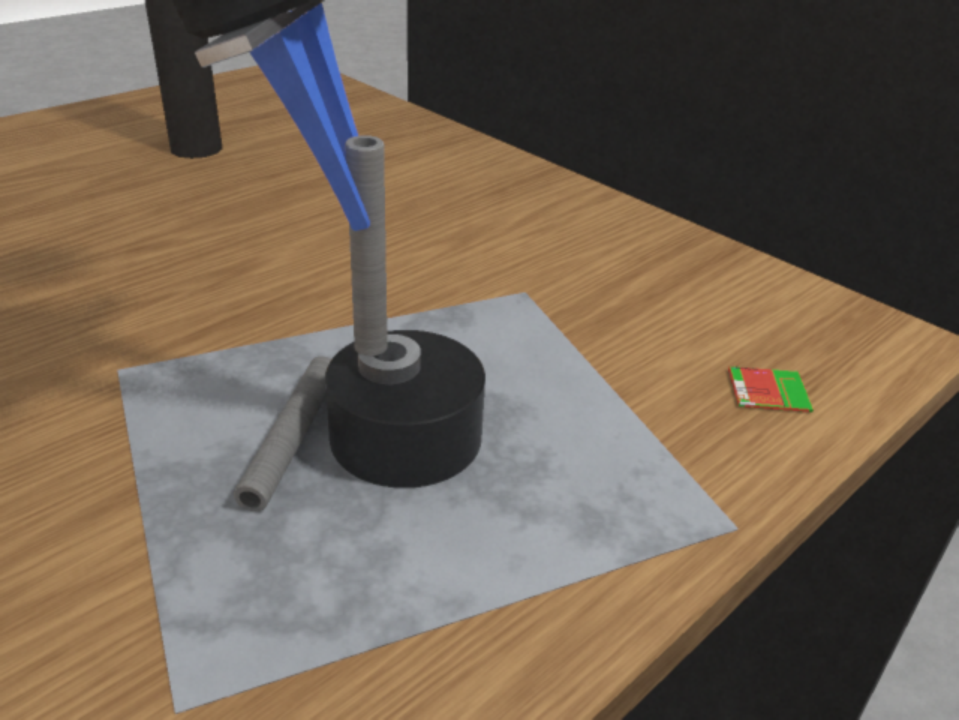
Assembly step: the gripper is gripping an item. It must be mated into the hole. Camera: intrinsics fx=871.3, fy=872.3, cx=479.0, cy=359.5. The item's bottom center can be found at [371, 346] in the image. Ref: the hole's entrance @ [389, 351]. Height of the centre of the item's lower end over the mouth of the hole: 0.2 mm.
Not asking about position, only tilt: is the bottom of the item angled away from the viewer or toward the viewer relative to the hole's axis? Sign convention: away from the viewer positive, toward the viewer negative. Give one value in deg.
0
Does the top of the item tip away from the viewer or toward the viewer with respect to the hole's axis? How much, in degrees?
0°
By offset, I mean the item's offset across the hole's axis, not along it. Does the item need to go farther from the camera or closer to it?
Closer to the camera, by 5 mm.
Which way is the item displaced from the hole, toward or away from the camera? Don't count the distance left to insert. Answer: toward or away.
away
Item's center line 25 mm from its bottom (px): [369, 304]
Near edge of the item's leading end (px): [371, 355]
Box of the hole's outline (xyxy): [371, 341, 406, 361]
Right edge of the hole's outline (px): [406, 351]
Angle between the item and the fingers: 22°
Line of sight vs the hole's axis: 55°
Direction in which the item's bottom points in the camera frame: [-0.05, 0.81, 0.58]
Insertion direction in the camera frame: [-0.04, 0.82, 0.58]
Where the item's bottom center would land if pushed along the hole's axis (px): [371, 346]
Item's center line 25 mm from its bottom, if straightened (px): [369, 304]
